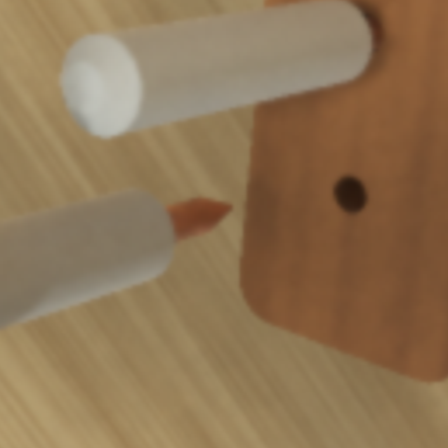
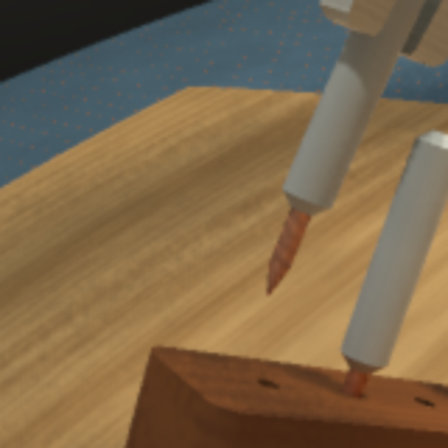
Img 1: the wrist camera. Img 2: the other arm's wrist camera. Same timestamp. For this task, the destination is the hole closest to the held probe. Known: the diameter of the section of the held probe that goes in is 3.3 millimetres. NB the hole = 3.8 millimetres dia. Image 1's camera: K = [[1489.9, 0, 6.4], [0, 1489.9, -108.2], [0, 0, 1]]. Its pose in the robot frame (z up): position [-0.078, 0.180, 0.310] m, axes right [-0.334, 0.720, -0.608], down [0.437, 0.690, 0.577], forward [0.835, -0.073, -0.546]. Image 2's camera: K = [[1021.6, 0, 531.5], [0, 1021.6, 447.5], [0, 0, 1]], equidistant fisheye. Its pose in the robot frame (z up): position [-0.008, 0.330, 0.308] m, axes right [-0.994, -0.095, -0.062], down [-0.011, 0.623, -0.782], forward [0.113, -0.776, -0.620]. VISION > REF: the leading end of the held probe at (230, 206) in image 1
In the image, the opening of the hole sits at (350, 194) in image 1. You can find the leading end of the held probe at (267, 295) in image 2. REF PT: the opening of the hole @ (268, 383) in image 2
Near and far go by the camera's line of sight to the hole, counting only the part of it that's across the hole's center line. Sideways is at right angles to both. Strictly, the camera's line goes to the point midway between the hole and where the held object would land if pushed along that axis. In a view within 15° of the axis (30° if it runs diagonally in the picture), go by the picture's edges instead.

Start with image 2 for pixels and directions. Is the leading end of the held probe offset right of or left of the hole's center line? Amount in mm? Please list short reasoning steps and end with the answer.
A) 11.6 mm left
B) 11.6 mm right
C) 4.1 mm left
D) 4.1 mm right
Leading end at (267, 295), hole at (268, 383)
Gap along the axis ≈ 11.6 mm
Pushed straight in, it lands at (244, 368)
Its miss has a component of 27.5 px left
Scale that way ≈ 6.64 px/mm
Offset = 27.5 / 6.64 = 4.1 mm
Answer: C
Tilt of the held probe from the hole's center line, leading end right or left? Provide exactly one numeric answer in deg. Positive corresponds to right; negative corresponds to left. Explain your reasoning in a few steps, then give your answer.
Leading end at (267, 295)
30 mm back along its center line: (346, 107)
If it were straight, that would be at (334, 103)
The difference has a component of 12.9 px right
At about 6.85 px/mm, that's 12.9 / 6.85 = 1.9 mm
Its back end leans asin(1.9 / 30) = 4° that way, so its leading end points left
Answer: -4
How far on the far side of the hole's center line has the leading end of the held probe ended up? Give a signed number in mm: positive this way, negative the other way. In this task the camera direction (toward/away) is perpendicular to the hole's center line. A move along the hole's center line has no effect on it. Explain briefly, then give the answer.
Image 2: leading end at (267, 295), hole at (268, 383)
Image 1: leading end at (230, 206), hole at (350, 194)
Let g be the gap along the axis, d the offset away from image 2's camera, and s the offset to the right in image 2
s ≈ -4.1 mm
In image 2 it looks 12.4 mm out along the axis: 0.97 g + 0.26 d = 12.4
In image 1 it looks -2.5 mm across the axis (down is positive): -0.92 d - 0.39 s = -2.5
Solving: g = 11.6 mm, d = 4.5 mm
Answer: 4.5
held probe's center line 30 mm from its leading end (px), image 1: (33, 264)
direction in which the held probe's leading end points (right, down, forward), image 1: [0.64, 0.01, 0.77]
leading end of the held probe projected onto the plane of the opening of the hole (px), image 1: (296, 185)
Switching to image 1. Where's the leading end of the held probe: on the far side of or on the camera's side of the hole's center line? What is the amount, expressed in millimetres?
far side, 5.6 mm
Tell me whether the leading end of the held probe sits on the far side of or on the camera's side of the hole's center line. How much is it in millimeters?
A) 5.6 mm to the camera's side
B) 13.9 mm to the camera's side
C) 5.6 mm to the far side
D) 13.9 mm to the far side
C
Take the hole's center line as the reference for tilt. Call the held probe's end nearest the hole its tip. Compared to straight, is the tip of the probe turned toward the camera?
No
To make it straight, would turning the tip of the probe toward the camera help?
Yes
